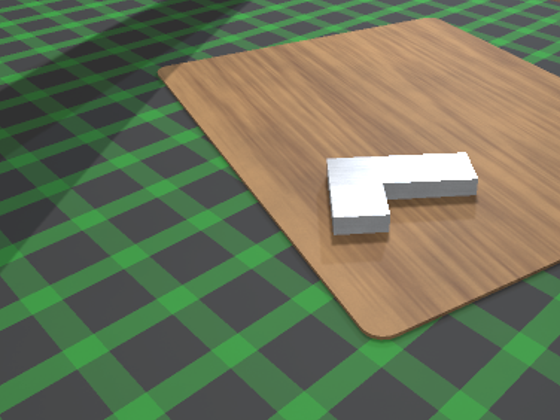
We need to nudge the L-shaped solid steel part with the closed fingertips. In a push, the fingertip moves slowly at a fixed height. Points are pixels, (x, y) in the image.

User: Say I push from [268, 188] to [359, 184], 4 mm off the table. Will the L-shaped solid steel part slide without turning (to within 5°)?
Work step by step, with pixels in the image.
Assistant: In the image, it goes mostly right.
The center of mass is at [390, 184].
The push's line passes through the center of mass.
Pushing right, through the center of mass, slides it with almost no turn.
Answer: Yes
